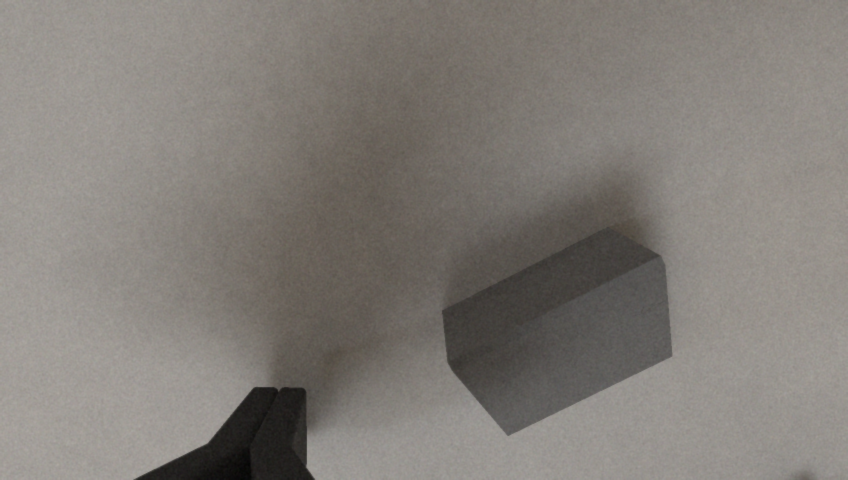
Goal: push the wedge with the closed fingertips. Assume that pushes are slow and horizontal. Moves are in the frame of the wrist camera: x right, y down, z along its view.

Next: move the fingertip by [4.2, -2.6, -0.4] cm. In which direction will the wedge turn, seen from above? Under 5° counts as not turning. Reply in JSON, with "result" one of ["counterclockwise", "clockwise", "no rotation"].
{"result": "clockwise"}

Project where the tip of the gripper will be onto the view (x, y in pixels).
[459, 320]

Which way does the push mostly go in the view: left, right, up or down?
right
